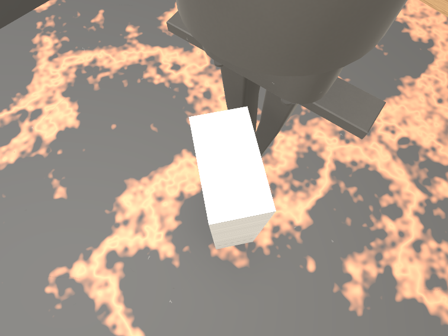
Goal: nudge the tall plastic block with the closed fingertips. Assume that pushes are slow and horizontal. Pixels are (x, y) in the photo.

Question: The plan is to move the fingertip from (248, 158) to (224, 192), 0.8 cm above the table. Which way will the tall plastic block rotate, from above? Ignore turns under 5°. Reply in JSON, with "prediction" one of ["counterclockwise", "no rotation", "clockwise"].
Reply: {"prediction": "counterclockwise"}

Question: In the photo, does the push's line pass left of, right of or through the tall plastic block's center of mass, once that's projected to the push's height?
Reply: Left of it

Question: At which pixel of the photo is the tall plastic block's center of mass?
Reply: (228, 193)

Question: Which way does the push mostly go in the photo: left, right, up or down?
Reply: down
